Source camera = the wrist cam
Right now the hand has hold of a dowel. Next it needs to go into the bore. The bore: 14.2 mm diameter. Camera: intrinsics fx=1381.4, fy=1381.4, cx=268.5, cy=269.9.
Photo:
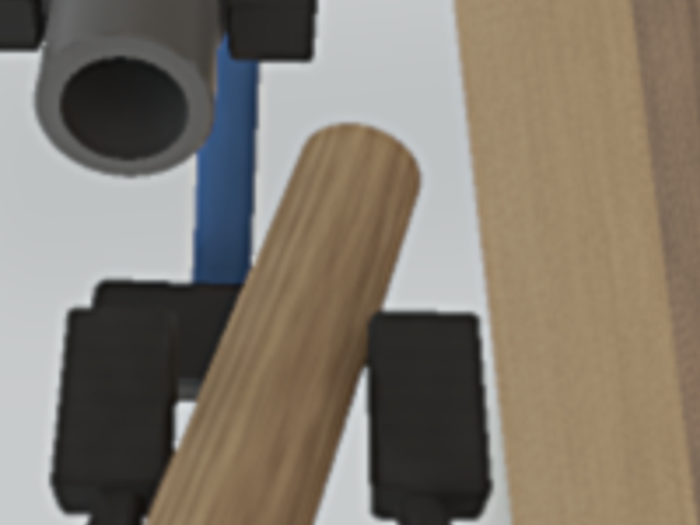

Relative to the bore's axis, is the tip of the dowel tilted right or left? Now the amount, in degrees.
16 degrees right

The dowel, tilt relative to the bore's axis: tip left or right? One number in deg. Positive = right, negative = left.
16

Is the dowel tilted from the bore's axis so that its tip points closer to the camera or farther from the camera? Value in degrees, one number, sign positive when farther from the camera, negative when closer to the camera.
-3

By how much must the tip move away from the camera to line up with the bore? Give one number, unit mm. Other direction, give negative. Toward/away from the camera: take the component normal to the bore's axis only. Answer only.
-2.7

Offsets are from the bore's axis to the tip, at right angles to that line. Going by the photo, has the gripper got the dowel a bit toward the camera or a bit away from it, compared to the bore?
A bit away from the camera, 2.7 mm.
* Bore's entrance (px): (124, 110)
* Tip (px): (359, 172)
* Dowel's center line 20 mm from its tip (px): (311, 304)
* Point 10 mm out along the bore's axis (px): (117, 168)
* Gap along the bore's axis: 6.6 mm
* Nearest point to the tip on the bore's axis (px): (119, 147)
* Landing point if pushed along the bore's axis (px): (356, 134)
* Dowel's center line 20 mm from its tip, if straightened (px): (370, 302)
